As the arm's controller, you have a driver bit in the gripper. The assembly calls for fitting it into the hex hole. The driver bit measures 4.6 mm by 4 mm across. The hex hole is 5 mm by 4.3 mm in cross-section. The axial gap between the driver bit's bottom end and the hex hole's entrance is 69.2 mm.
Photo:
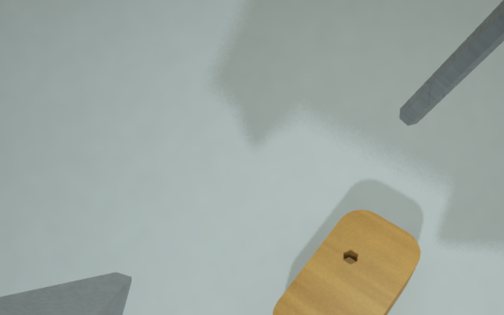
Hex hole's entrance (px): (350, 256)
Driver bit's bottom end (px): (407, 116)
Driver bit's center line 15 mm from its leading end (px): (450, 74)
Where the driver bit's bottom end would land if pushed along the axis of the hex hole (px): (365, 259)
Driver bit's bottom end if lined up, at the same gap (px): (384, 113)
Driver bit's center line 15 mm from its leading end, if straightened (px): (423, 62)

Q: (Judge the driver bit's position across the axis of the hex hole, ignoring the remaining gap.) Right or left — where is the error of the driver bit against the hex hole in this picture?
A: Right

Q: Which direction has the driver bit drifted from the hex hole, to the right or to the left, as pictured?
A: It has drifted to the right.
